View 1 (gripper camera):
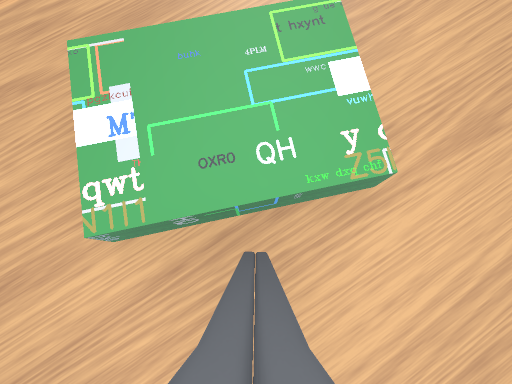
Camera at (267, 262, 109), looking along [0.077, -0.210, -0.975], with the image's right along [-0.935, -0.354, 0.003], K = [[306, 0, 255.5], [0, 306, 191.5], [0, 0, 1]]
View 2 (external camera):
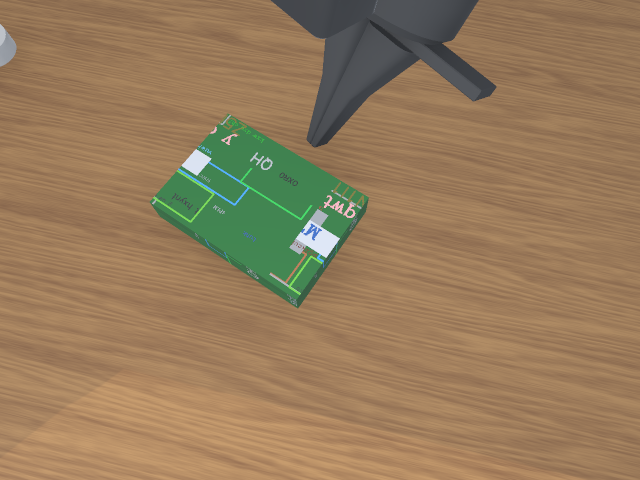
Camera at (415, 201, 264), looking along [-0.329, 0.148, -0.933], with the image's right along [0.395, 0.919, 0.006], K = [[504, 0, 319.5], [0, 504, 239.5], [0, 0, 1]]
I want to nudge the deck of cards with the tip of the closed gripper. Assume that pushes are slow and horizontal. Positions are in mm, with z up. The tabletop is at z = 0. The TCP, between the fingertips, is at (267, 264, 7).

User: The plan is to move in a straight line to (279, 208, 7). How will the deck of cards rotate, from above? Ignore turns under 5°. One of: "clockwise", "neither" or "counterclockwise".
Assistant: counterclockwise

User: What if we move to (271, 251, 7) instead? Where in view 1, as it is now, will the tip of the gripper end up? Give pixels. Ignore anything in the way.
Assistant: (254, 225)

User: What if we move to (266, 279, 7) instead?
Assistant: (238, 313)

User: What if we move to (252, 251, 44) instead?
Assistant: (339, 237)

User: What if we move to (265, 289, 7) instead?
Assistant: (228, 347)

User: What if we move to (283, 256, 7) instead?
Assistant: (216, 226)
